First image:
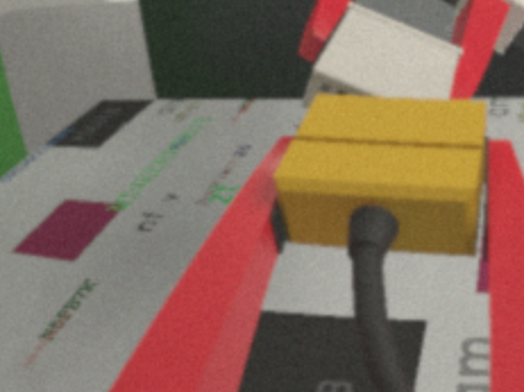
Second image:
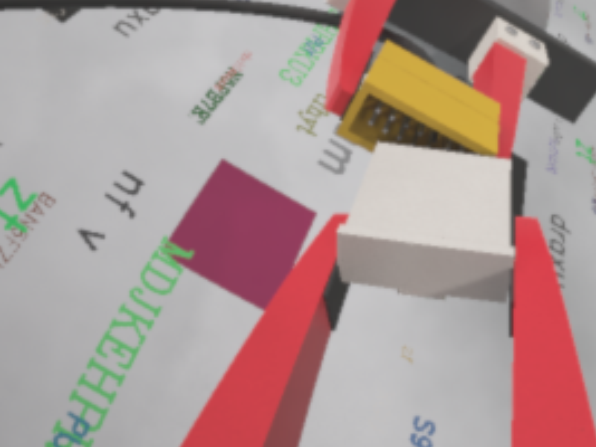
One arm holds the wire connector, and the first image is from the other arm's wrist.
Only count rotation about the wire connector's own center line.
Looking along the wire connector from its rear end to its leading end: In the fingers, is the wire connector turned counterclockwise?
No
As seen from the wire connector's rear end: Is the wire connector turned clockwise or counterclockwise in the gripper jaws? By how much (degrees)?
Clockwise, 8.2°
